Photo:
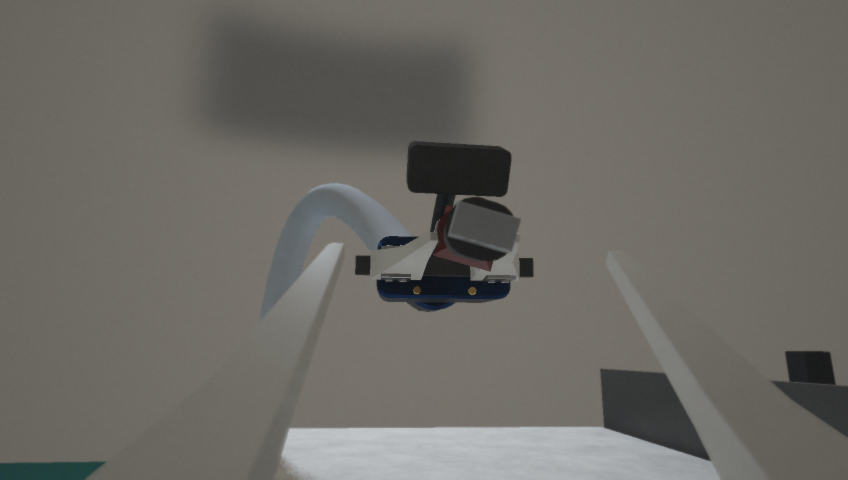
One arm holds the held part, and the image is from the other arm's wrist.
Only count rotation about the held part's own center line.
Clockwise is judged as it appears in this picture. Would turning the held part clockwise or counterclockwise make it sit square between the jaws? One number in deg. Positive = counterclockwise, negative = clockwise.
15.3
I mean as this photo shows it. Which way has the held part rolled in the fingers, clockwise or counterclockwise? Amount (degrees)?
clockwise, 15.3°
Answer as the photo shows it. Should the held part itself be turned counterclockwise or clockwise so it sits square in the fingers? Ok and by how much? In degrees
counterclockwise, 15.3°
